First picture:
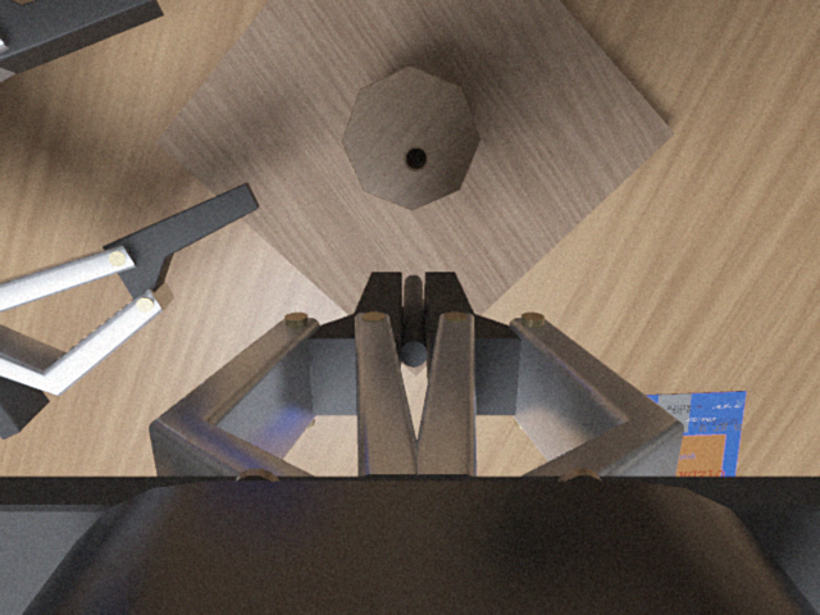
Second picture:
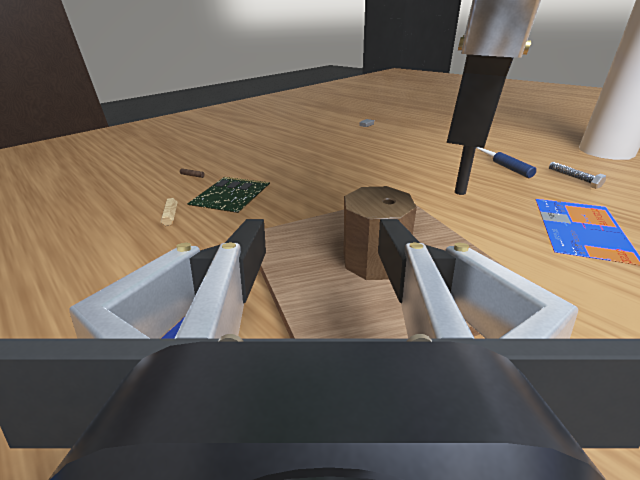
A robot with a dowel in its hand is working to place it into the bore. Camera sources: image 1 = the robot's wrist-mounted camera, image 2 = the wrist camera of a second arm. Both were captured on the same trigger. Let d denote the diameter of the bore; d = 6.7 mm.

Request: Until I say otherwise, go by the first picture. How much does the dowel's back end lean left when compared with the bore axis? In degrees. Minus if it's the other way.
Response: -1
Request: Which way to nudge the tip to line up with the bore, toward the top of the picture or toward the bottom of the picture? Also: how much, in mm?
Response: 37.8 mm up
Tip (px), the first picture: (413, 283)
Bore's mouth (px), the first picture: (416, 158)
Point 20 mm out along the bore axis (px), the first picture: (415, 162)
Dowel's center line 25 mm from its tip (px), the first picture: (413, 305)
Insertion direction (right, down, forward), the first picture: [0.02, -0.30, 0.95]
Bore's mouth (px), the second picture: (388, 201)
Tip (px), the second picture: (460, 192)
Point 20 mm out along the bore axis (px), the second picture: (391, 169)
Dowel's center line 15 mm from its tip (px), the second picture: (465, 165)
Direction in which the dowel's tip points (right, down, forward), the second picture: [0.04, 0.84, 0.55]
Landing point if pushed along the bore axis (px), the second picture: (455, 212)
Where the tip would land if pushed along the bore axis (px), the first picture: (413, 274)
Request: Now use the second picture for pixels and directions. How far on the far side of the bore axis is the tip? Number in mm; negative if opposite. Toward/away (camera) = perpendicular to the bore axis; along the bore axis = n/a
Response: -3.9
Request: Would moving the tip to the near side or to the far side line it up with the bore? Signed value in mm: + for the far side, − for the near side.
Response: 3.9
